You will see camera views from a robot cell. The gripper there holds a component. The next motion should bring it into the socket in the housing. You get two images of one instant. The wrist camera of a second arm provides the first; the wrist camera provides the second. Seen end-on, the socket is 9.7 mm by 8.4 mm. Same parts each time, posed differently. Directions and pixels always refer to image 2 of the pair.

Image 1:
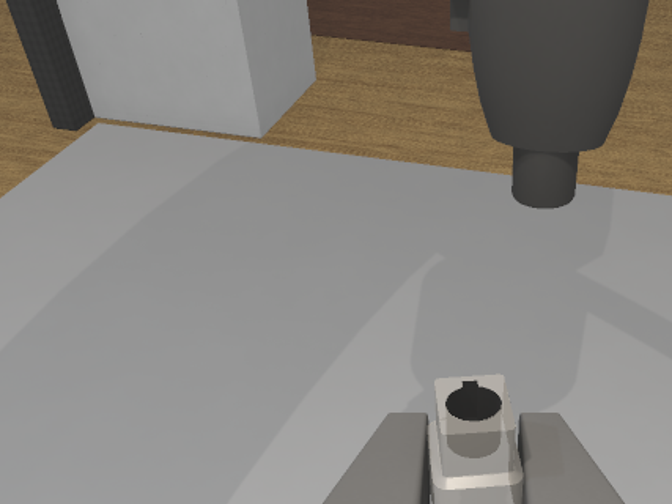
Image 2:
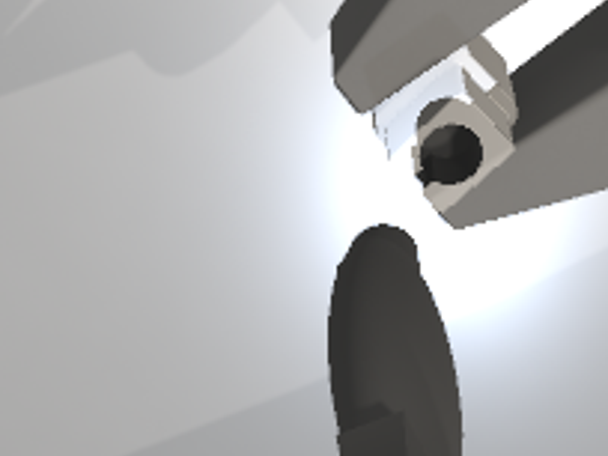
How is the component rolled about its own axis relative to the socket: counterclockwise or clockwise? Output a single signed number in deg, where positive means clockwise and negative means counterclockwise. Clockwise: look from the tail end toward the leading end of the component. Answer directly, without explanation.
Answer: +20

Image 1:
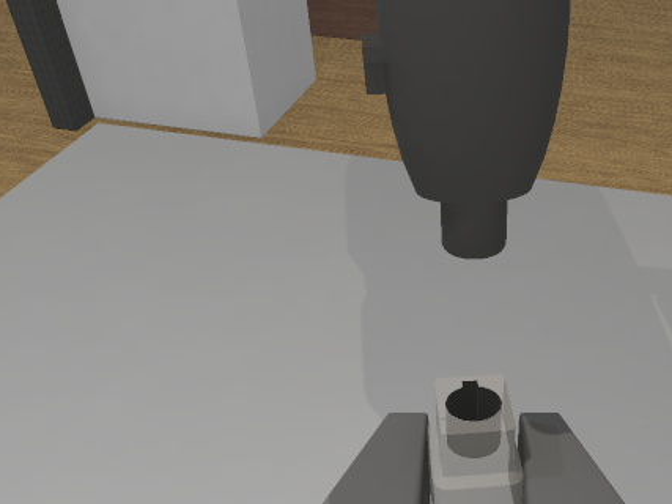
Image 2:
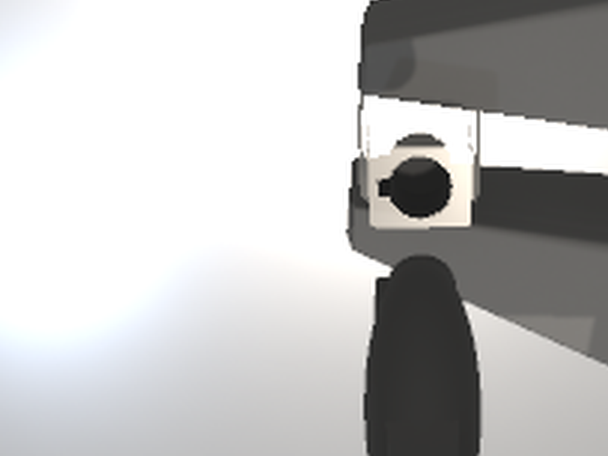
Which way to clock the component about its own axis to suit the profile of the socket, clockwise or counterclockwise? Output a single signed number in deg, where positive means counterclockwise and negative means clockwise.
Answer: 0

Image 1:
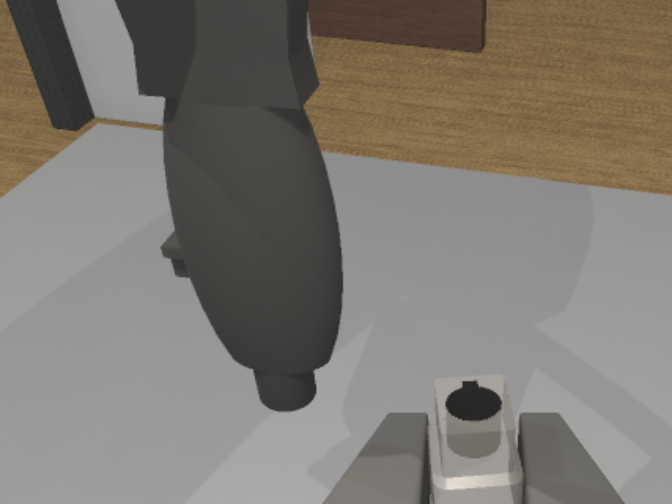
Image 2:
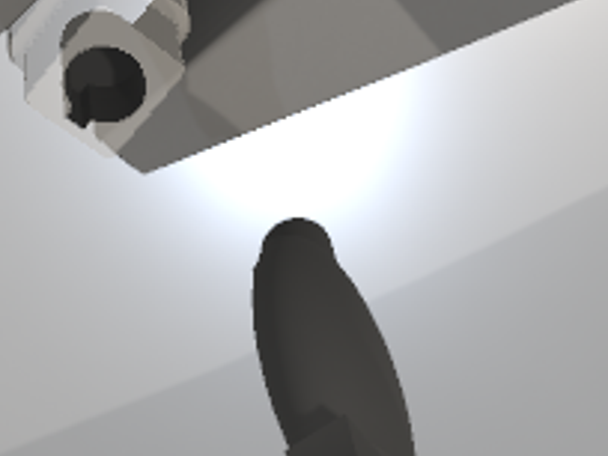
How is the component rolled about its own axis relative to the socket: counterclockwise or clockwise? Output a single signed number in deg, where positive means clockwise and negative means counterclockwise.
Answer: +15

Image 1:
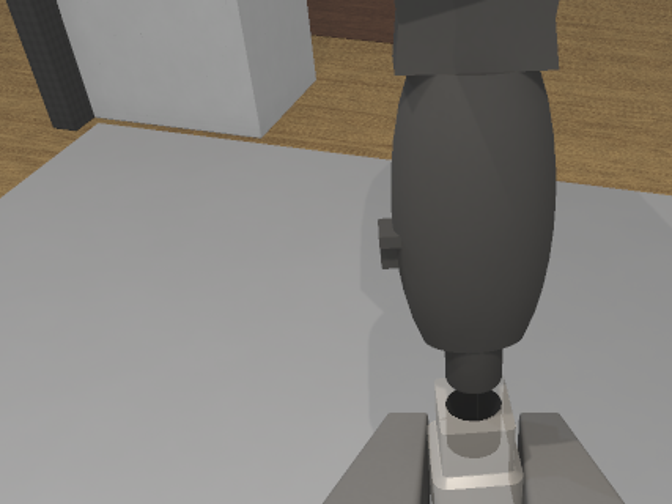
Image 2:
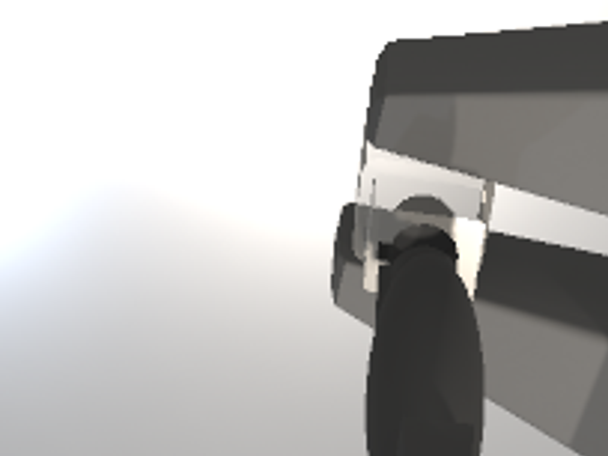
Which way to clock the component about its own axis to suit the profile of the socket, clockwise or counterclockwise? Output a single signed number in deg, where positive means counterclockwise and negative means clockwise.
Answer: 0

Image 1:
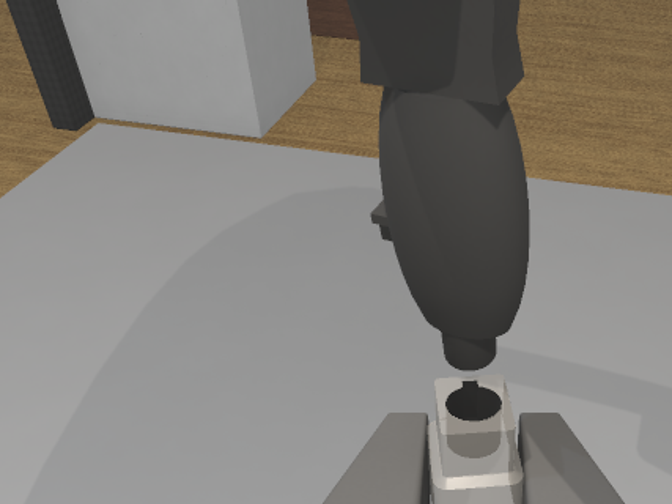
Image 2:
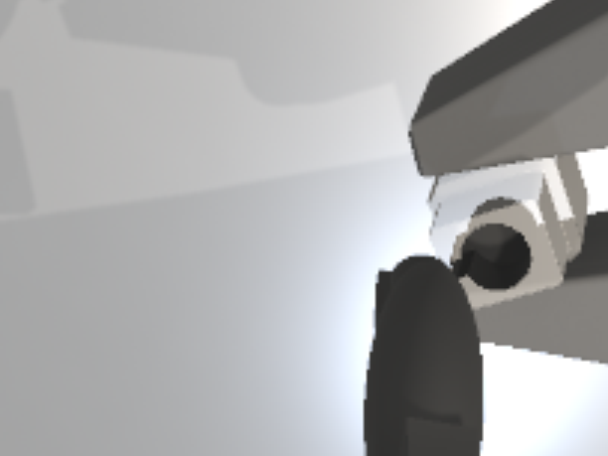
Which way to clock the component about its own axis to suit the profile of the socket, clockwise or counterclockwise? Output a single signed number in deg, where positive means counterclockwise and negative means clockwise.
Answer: +33

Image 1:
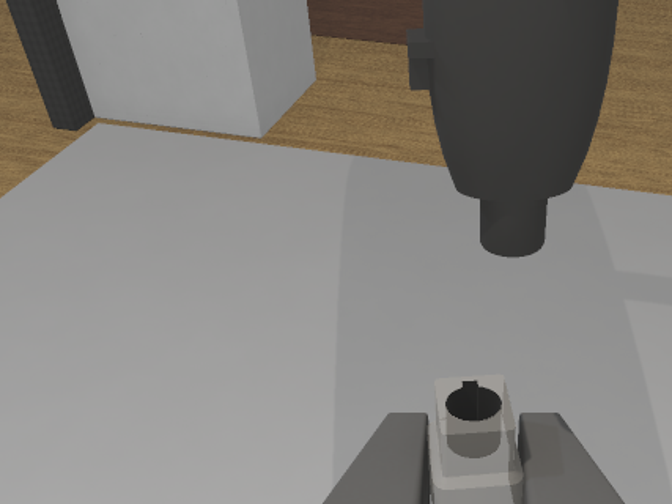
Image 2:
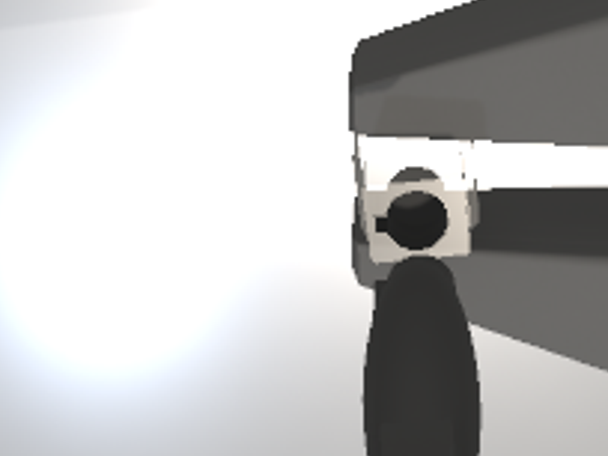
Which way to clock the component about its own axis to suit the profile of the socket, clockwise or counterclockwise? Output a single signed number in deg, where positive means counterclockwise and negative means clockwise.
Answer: +1
